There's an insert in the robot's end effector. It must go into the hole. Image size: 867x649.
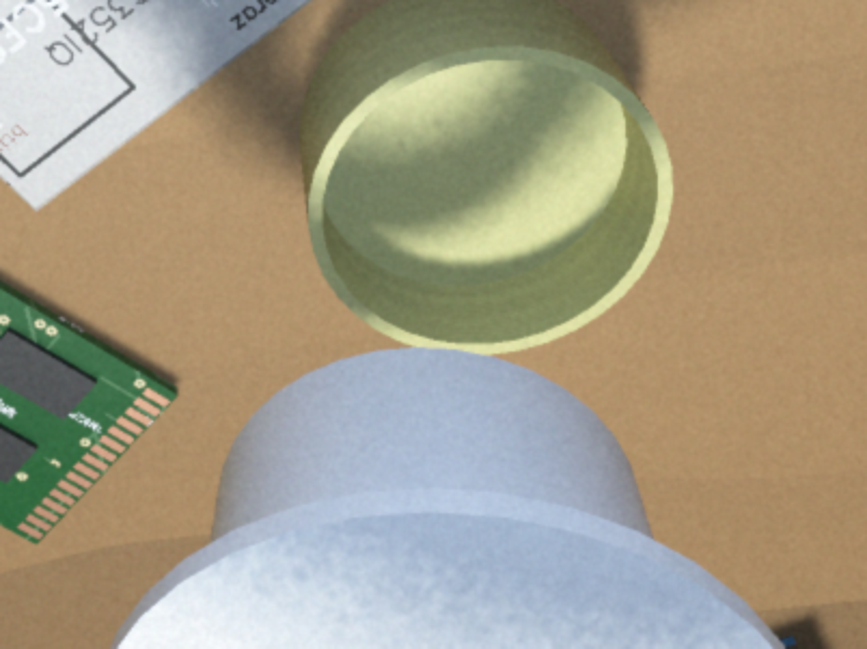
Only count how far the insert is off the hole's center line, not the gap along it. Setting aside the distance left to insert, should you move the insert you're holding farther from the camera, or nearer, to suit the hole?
Nearer

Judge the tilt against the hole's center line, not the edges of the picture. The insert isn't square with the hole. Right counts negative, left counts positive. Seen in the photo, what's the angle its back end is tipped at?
4°

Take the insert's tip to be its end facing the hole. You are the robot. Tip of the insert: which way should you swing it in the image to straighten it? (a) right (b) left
b

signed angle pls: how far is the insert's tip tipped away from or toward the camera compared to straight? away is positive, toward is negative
+5°

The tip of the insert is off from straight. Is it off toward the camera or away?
away

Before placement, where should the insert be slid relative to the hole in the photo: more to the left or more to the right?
It should be slid more to the right.

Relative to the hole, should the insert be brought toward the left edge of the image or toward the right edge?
It should be brought toward the right edge.

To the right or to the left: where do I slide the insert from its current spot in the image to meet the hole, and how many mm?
To the right, 12.8 mm
